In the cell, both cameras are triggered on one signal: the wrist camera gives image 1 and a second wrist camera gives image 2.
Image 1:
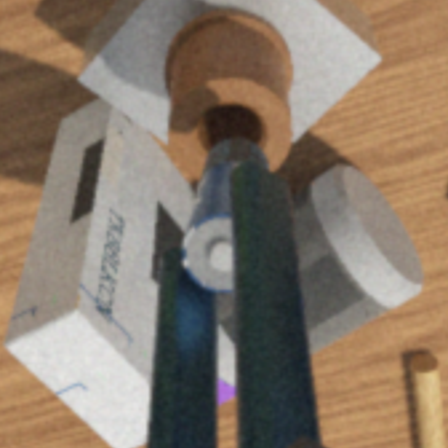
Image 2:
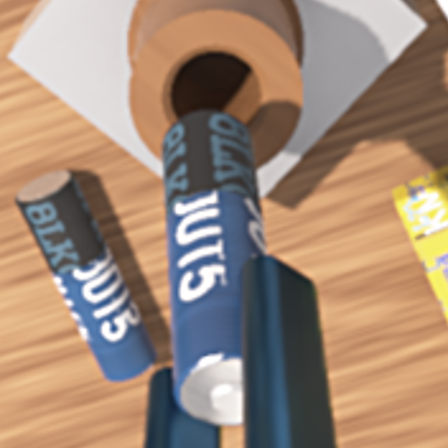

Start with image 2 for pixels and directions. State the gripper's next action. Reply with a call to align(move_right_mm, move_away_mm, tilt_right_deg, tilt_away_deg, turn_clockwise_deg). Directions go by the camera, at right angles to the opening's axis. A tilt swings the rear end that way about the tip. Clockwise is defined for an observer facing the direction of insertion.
align(1.3, -1.8, -4, -17, 0)
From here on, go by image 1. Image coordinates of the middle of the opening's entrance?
(229, 135)
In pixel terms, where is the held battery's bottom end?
(236, 169)
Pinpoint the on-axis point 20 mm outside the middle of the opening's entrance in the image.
(231, 184)
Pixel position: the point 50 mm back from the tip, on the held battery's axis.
(224, 254)
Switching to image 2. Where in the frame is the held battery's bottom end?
(207, 146)
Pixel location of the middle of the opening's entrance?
(215, 98)
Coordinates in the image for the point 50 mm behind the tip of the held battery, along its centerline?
(230, 393)
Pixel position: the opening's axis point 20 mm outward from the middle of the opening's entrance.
(215, 142)
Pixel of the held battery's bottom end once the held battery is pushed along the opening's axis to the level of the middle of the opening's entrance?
(207, 108)
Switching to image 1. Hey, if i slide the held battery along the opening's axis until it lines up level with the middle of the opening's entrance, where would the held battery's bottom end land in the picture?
(235, 128)
